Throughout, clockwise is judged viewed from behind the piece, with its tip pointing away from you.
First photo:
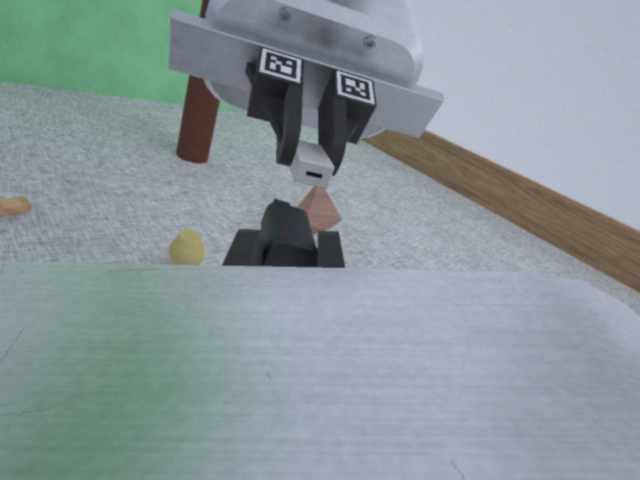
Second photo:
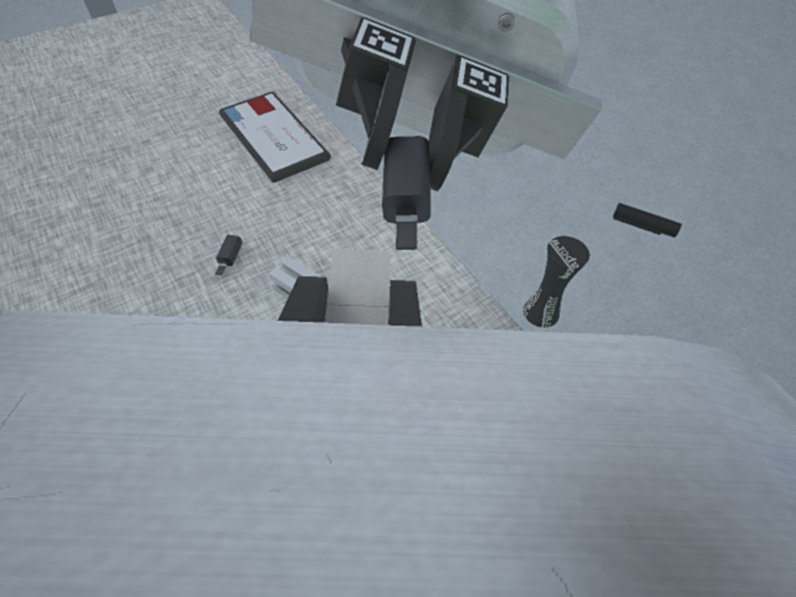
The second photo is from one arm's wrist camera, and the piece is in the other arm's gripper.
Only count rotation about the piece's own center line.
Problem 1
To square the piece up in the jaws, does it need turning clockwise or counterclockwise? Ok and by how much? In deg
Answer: 20.3° counterclockwise
